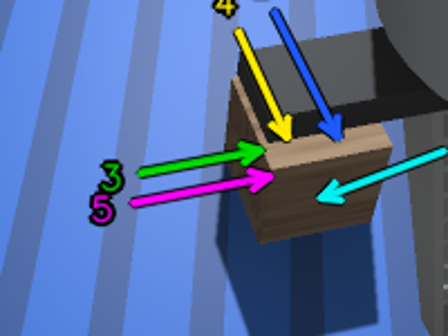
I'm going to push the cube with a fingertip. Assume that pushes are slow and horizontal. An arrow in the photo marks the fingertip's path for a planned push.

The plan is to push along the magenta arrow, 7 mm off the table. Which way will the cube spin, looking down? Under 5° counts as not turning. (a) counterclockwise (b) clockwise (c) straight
c
